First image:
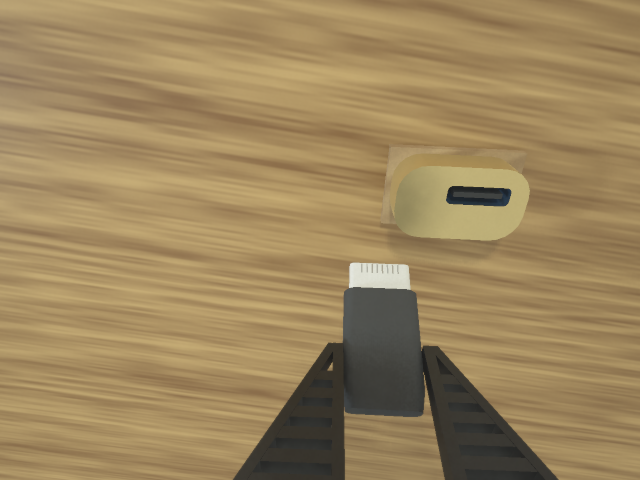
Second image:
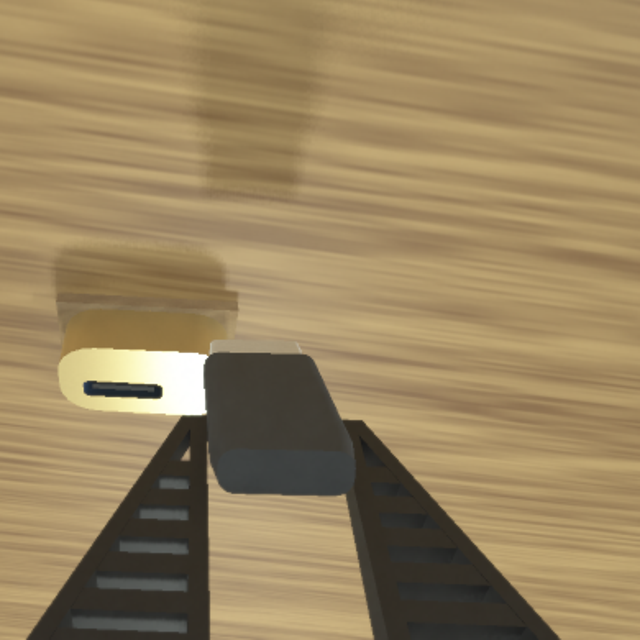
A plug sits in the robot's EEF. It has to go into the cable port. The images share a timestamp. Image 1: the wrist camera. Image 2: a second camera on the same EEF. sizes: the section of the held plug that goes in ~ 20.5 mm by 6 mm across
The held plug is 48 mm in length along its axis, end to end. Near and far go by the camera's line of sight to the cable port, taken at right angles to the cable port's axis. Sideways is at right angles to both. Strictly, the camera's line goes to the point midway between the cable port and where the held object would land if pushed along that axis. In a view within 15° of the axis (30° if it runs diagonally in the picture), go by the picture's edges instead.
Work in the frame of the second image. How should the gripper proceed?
Tilt the plug's tail end 27 deg further from the camera, pivoting on its leading end. Move the plug 32 mm to the left and 25 mm further from the camera. Then guide it straight in.
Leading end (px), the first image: (378, 267)
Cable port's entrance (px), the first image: (478, 196)
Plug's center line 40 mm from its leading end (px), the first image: (382, 383)
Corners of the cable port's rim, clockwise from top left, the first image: (448, 185), (512, 188), (507, 206), (445, 203)
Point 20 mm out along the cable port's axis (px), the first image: (499, 223)
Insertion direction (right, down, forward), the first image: [0.03, -0.49, 0.87]
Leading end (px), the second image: (253, 351)
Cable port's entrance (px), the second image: (123, 390)
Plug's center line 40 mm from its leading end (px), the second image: (278, 445)
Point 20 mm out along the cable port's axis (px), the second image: (115, 458)
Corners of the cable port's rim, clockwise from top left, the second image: (82, 380), (163, 384), (162, 399), (84, 395)
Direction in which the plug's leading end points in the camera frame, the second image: [0.02, -0.25, 0.97]
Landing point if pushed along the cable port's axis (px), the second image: (252, 330)
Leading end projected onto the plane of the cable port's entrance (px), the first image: (377, 257)
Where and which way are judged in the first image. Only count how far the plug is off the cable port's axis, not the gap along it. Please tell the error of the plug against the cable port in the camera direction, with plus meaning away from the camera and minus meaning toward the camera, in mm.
+8 mm
